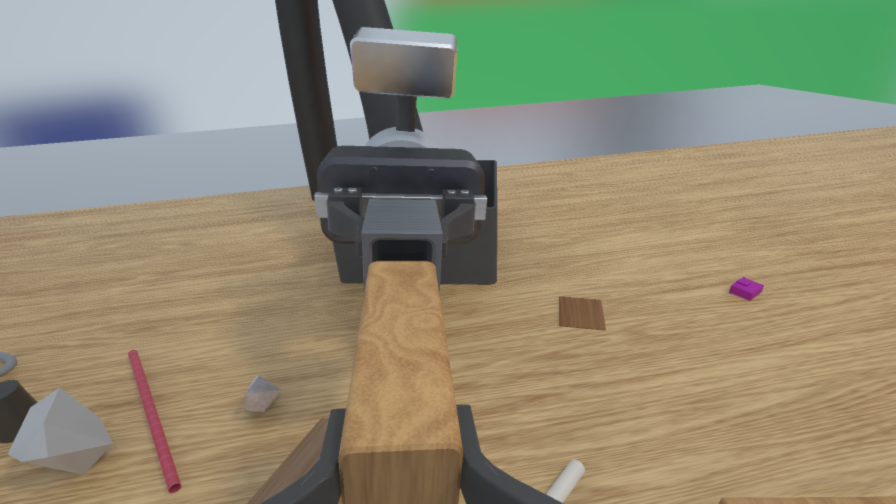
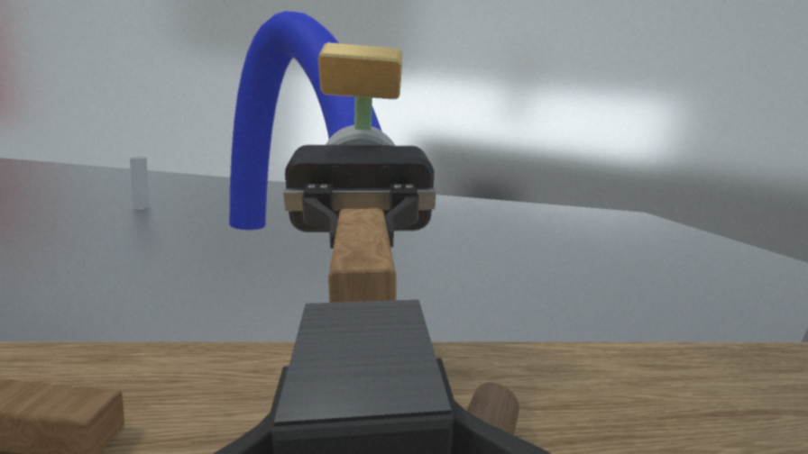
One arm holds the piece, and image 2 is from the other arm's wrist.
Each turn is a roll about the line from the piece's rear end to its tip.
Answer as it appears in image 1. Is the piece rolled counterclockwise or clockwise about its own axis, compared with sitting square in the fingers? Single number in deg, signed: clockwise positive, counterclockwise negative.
0
